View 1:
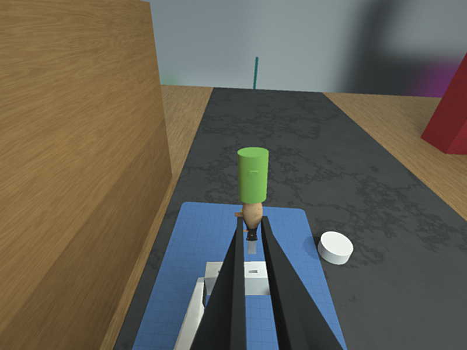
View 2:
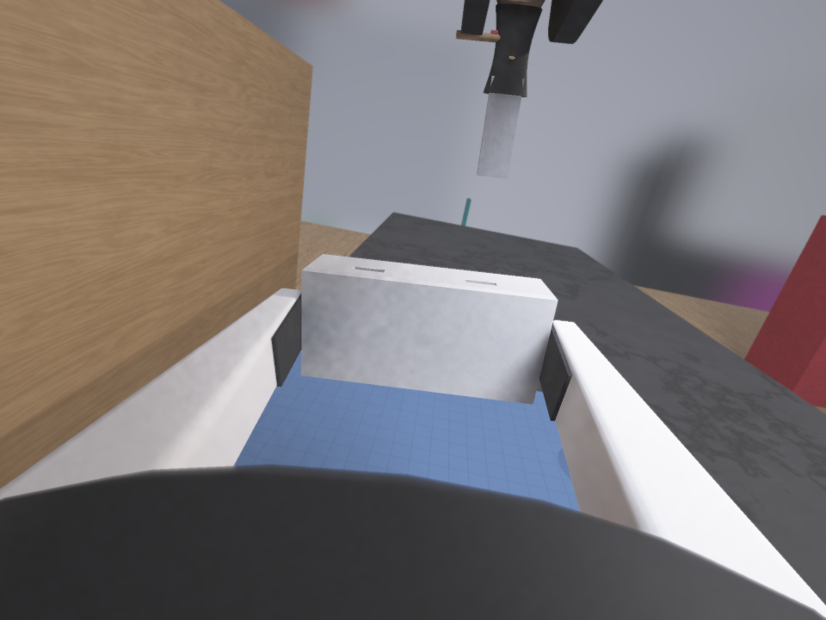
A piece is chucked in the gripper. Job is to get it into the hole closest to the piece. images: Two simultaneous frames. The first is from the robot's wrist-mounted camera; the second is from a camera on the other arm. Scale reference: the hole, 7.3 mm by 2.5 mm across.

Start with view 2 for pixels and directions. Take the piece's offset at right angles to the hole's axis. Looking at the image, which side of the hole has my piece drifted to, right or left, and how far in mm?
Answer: Left, 1.3 mm

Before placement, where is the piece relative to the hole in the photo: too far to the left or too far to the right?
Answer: It's too far to the left.
